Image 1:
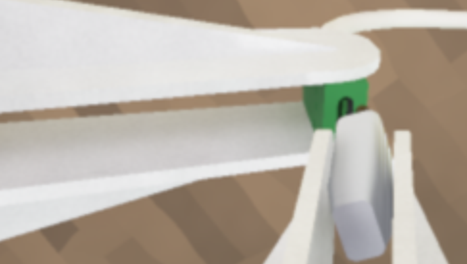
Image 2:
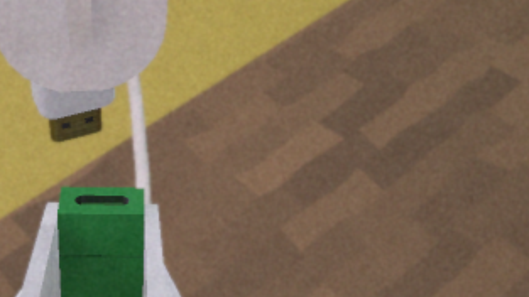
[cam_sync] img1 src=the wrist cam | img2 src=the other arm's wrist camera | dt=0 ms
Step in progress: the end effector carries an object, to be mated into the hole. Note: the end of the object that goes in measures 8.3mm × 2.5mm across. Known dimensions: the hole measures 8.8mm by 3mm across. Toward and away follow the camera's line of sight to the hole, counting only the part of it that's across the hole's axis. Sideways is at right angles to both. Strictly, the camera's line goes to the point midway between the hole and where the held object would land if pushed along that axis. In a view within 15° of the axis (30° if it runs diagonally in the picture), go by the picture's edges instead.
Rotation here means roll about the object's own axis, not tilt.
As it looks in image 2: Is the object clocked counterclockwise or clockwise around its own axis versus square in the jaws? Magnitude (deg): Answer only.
17° counterclockwise
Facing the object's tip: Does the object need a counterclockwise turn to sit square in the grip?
Yes
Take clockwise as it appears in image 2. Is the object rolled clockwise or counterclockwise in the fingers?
Counterclockwise
